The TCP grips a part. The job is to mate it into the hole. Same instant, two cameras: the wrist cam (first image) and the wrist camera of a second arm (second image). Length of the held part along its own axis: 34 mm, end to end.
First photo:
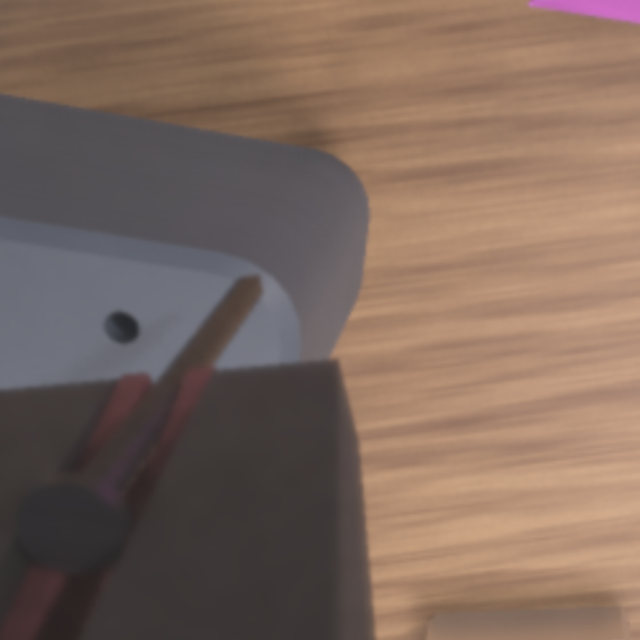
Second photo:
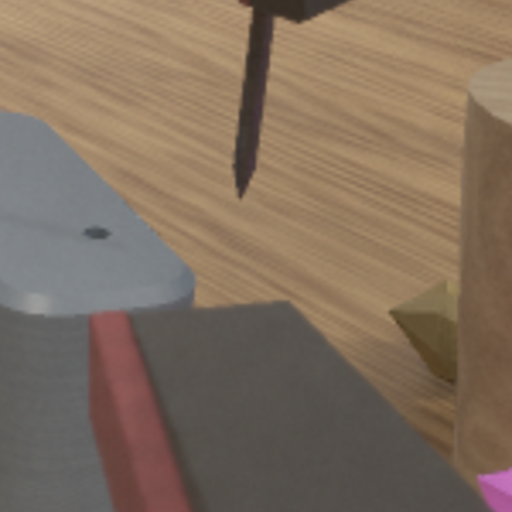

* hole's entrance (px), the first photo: (121, 327)
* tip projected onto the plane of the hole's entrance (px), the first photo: (280, 245)
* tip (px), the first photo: (258, 276)

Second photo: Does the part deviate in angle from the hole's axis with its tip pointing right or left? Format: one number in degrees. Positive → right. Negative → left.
0
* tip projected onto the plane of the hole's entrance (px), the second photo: (230, 273)
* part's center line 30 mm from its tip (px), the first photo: (103, 484)

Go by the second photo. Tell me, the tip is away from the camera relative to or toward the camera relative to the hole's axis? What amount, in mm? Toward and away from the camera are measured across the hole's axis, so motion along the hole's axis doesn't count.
toward, 6.2 mm

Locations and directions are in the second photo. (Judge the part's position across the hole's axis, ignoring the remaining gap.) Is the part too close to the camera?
Yes.
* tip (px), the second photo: (240, 199)
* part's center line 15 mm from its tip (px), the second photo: (261, 31)
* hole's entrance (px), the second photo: (97, 233)
